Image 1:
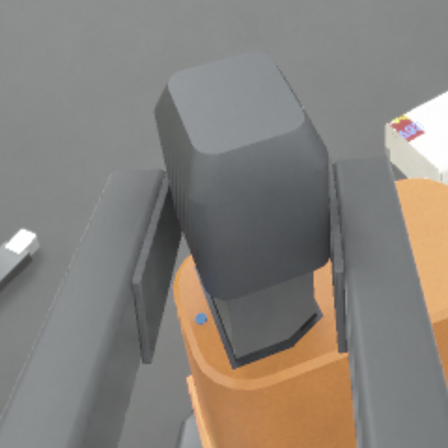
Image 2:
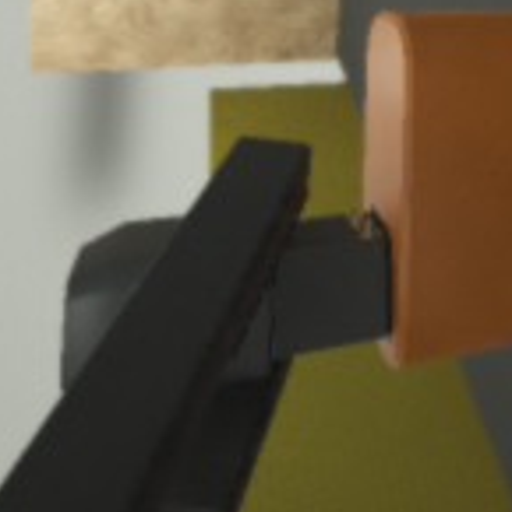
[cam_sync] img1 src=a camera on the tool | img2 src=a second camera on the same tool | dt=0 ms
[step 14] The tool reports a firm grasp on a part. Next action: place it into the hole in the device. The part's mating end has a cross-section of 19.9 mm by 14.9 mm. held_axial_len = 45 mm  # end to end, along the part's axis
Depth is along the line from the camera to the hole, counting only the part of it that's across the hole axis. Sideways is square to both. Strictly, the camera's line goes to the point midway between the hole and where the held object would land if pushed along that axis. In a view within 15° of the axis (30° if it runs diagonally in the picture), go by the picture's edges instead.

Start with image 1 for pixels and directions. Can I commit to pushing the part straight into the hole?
Yes. It's lined up and straight, so guide it straight in.
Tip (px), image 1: (259, 295)
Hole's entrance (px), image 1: (260, 298)
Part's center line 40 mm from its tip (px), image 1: (238, 126)
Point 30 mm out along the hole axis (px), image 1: (245, 178)
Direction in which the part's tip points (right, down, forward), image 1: [0.03, 0.75, 0.66]
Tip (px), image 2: (375, 267)
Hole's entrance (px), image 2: (378, 266)
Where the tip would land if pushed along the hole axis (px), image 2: (378, 266)
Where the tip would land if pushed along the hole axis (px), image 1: (260, 298)
